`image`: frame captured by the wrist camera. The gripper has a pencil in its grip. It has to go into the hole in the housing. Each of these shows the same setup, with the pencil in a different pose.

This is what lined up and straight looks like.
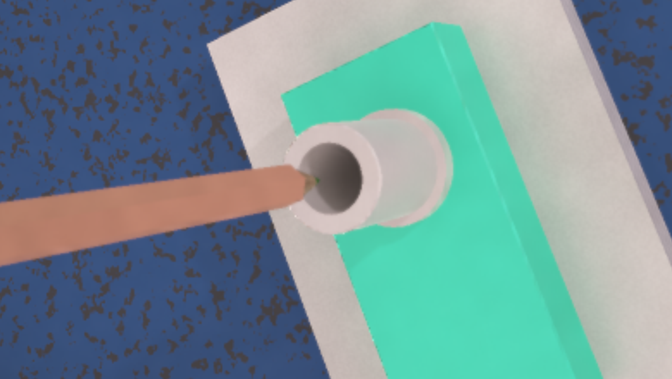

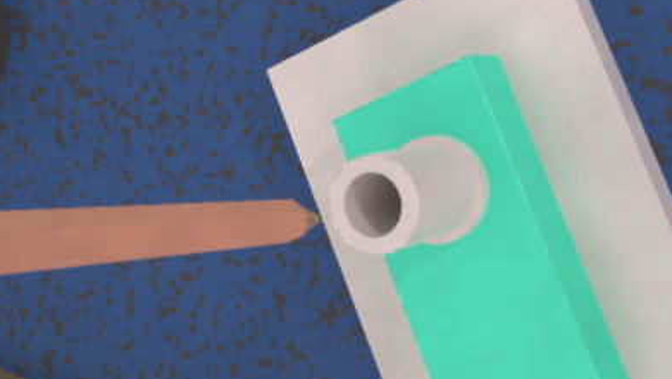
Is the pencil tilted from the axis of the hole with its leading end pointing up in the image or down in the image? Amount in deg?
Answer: down, 4°

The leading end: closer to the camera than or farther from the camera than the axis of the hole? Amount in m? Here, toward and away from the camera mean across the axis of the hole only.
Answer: closer, 0.0042 m
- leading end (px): (320, 218)
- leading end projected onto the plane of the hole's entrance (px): (389, 201)
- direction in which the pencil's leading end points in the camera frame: [0.35, 0.07, 0.93]

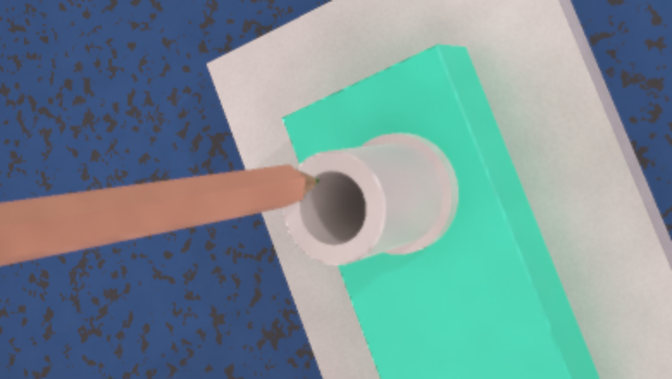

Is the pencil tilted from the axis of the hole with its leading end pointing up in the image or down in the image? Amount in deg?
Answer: 0°

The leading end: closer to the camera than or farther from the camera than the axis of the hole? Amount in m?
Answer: farther, 0.0019 m
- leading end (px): (317, 180)
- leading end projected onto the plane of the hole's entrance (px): (318, 180)
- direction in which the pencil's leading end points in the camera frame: [0.34, 0.00, 0.94]

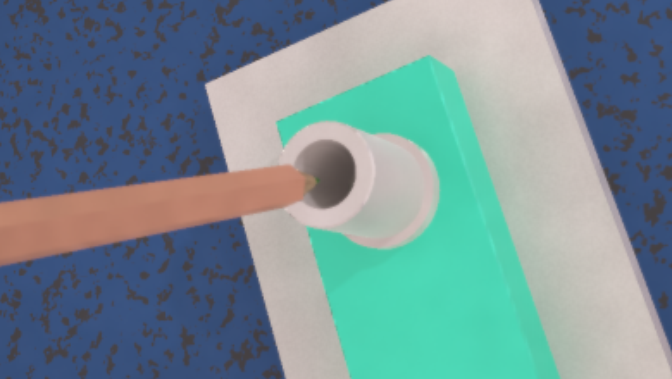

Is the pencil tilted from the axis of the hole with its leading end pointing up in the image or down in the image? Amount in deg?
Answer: up, 11°

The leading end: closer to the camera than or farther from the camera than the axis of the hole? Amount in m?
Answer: closer, 0.0043 m
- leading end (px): (317, 180)
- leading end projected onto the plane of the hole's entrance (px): (340, 186)
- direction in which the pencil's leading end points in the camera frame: [0.34, 0.00, 0.94]

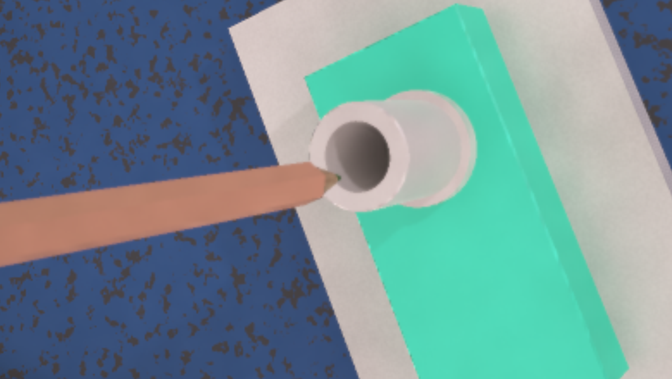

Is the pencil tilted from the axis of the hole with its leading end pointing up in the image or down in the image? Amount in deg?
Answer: 0°
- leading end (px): (339, 177)
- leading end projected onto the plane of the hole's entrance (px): (359, 174)
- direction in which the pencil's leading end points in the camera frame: [0.39, -0.01, 0.92]

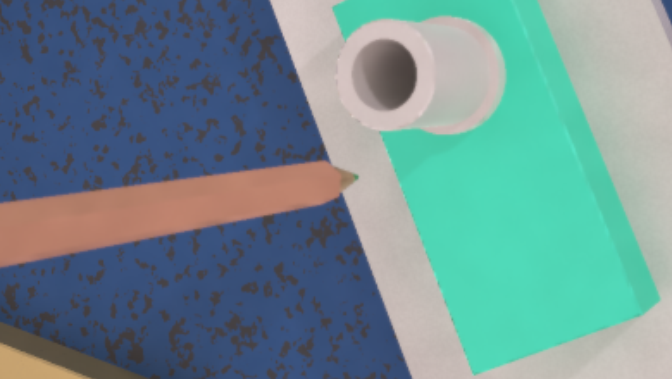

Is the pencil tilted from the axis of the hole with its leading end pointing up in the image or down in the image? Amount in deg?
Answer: 0°

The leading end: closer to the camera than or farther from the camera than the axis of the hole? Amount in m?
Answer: farther, 0.0032 m
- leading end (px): (357, 176)
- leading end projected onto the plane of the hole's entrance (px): (376, 173)
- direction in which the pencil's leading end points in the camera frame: [0.42, -0.01, 0.91]
